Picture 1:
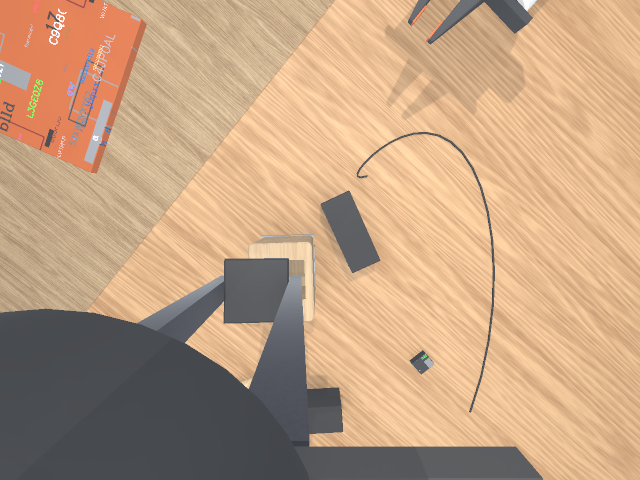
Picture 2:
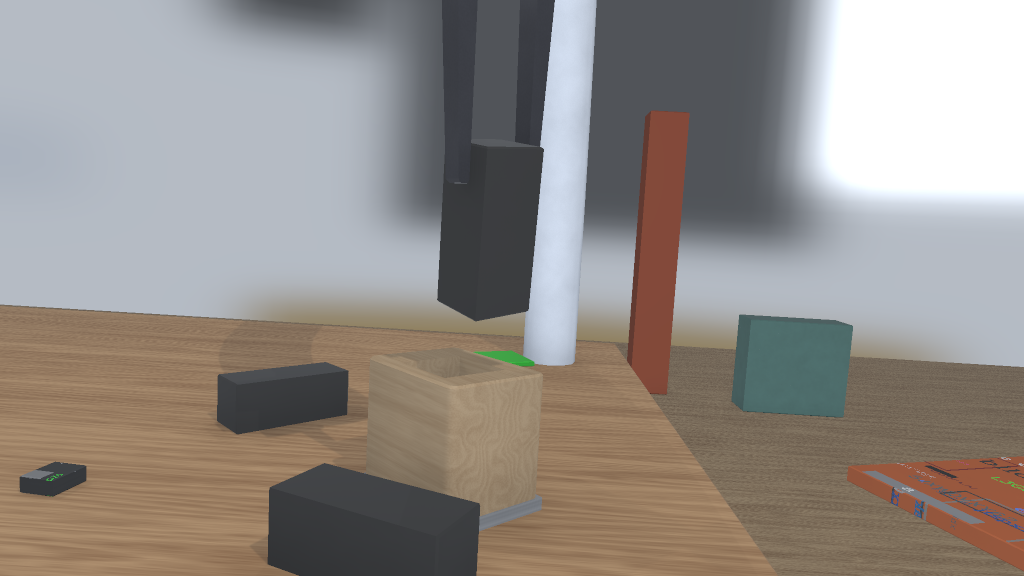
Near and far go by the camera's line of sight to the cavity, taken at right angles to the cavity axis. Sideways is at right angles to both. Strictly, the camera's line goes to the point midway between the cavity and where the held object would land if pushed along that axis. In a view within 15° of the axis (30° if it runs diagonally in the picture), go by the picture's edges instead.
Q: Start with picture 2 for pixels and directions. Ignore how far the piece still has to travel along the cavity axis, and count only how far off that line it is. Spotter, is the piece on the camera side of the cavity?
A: Yes

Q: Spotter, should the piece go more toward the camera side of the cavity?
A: No

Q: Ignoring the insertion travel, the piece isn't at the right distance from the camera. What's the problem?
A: It's too close to the camera.

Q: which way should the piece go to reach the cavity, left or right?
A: left

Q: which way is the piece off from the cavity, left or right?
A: right

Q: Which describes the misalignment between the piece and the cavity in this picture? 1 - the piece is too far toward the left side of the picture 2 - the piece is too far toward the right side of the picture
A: 2

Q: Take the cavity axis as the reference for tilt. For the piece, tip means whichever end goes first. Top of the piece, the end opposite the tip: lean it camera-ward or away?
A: Away

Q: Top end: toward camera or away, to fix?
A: away

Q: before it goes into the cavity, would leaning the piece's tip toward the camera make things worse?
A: no
